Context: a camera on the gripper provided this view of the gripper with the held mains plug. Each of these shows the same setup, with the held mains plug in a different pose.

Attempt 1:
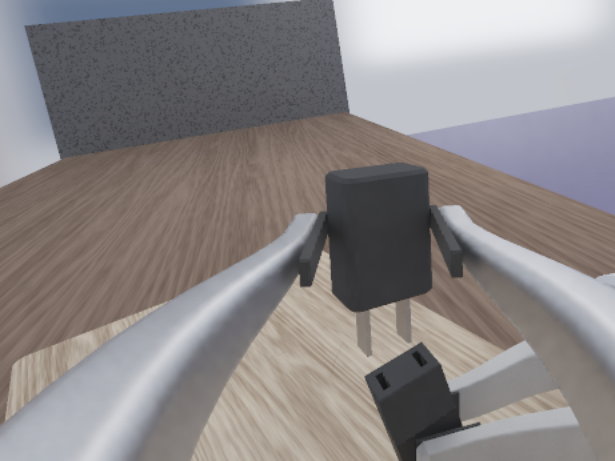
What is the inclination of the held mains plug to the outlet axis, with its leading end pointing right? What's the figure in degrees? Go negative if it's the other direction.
-17

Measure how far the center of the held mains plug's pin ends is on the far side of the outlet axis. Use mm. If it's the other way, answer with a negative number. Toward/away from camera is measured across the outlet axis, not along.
-3.6

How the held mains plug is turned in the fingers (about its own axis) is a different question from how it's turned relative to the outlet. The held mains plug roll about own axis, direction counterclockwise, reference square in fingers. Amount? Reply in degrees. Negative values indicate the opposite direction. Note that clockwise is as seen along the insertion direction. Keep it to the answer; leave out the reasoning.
26

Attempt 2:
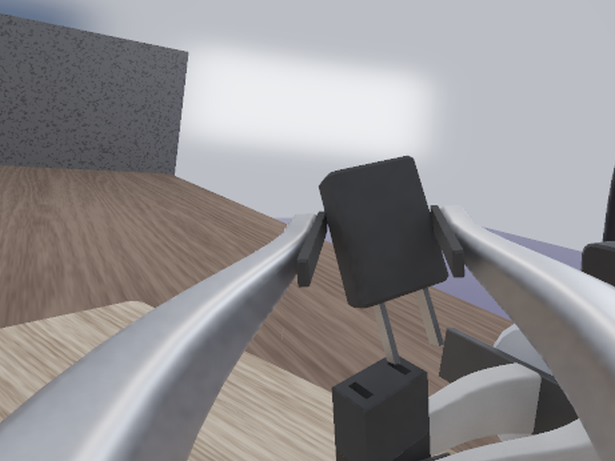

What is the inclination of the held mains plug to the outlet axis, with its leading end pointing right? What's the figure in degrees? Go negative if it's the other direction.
13

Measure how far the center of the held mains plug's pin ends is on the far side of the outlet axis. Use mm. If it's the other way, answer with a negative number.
4.6

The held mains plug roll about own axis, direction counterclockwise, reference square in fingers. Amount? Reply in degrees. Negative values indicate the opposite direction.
18

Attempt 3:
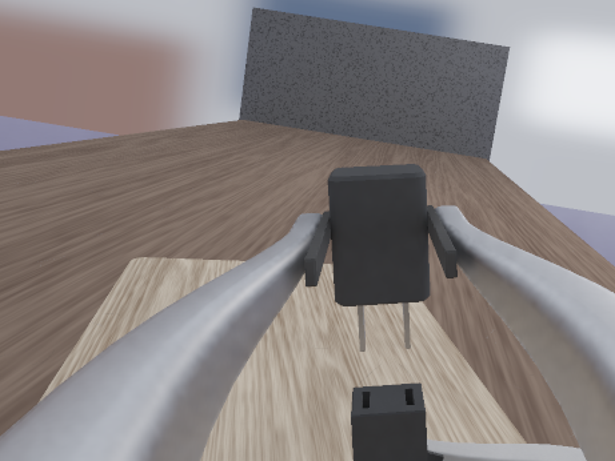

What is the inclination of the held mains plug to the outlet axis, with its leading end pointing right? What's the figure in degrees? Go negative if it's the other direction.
0

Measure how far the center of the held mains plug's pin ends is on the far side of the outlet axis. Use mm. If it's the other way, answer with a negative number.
0.0

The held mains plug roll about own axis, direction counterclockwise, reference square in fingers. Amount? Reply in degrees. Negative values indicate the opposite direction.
0

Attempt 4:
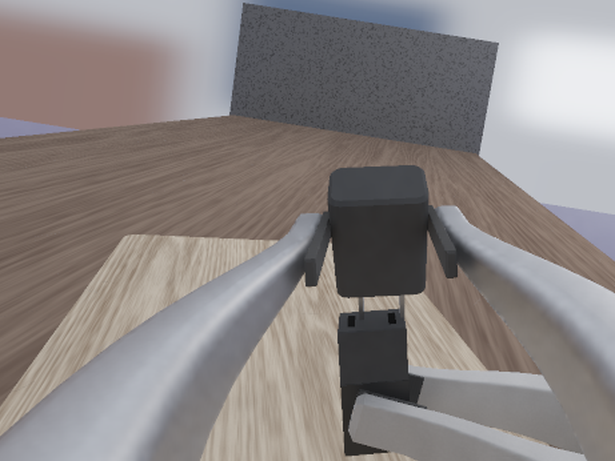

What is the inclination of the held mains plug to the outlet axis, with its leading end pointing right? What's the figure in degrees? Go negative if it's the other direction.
0

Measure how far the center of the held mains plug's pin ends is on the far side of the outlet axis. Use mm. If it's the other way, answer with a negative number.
2.3

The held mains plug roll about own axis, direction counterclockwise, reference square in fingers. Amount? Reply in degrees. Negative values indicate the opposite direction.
0

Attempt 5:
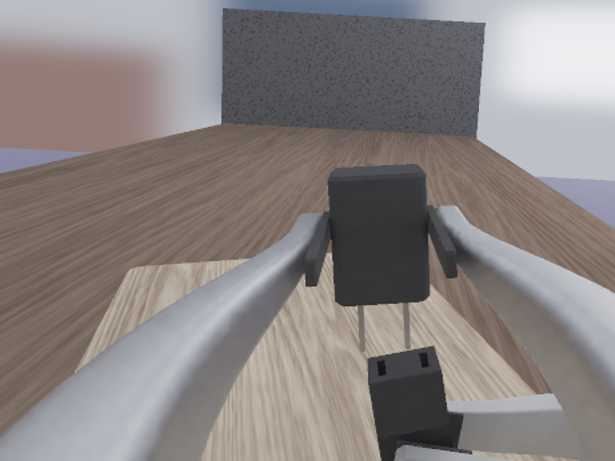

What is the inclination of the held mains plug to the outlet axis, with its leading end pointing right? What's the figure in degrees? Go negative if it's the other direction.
-6

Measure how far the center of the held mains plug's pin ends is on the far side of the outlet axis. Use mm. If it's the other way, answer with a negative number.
-1.3

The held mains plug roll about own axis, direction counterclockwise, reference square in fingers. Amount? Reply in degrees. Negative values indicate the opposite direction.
0
